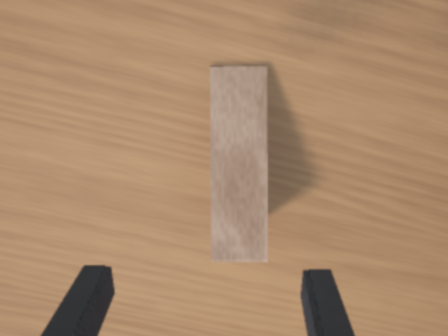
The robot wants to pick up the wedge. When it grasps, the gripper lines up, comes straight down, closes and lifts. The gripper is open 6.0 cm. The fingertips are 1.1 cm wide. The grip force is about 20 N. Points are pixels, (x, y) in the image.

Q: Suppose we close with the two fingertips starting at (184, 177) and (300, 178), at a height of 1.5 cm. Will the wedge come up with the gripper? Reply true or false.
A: true
